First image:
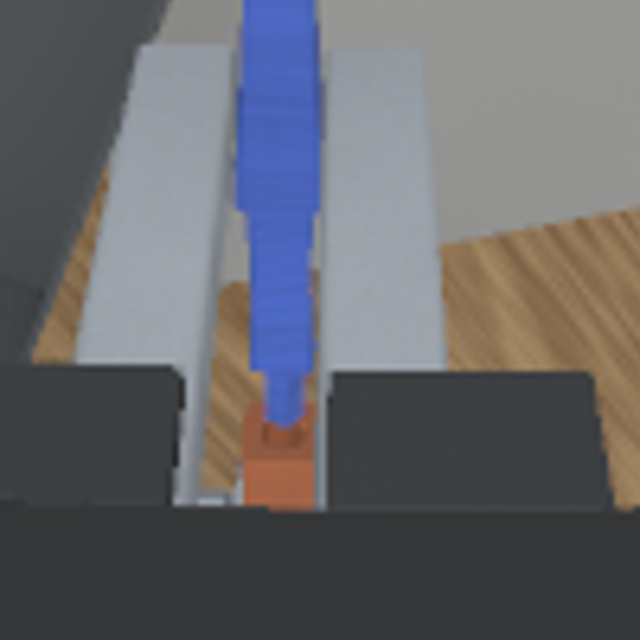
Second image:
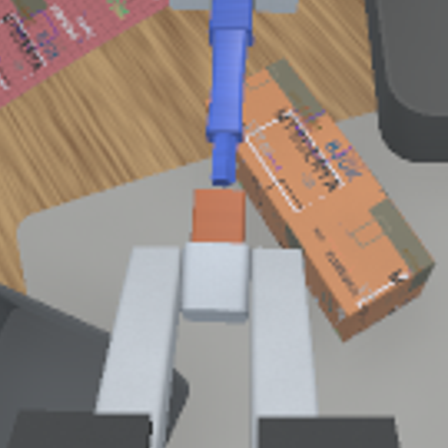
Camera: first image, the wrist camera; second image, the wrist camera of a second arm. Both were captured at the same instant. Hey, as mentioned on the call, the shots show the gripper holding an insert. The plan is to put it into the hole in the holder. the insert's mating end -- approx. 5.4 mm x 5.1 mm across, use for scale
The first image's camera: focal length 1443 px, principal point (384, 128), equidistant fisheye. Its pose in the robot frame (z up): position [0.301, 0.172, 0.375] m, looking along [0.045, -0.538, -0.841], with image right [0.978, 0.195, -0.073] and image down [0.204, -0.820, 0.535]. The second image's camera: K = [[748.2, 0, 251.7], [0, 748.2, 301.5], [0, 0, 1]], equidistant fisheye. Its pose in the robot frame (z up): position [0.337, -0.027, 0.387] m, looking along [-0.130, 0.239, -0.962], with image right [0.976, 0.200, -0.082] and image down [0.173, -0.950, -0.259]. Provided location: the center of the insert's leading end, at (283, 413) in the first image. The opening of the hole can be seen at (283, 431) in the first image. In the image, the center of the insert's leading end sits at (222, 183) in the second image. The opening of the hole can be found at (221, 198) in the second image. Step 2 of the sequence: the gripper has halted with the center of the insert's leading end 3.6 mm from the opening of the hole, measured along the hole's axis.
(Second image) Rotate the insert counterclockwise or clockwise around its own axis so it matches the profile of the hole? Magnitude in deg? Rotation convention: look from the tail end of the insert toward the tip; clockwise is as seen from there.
Hard to tell from this view: probably between 22° clockwise and 30° counterclockwise. A closer look or another angle would help.
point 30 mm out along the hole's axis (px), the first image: (281, 264)
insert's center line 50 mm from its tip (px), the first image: (280, 104)
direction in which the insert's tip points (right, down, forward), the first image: [-0.04, 0.81, 0.58]
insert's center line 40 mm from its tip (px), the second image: (231, 30)
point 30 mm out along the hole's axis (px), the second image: (228, 78)
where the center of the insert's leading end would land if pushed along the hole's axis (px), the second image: (221, 198)
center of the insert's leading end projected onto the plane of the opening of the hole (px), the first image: (283, 431)
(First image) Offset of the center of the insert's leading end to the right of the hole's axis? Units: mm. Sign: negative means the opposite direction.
0.0
